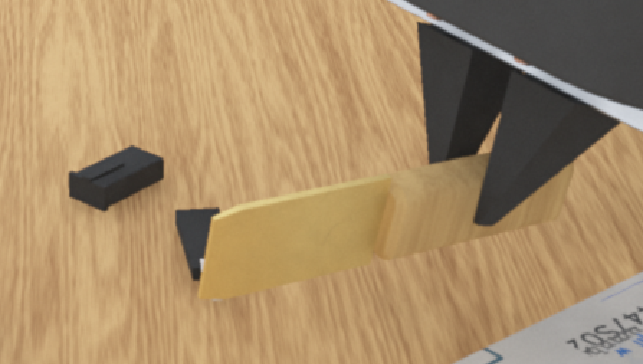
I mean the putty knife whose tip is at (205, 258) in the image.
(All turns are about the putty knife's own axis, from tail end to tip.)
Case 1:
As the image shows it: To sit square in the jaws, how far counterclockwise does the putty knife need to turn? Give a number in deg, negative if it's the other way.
6
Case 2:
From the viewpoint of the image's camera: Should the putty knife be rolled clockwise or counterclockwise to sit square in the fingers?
counterclockwise
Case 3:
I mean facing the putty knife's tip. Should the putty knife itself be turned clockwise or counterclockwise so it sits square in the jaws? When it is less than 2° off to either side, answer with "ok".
counterclockwise
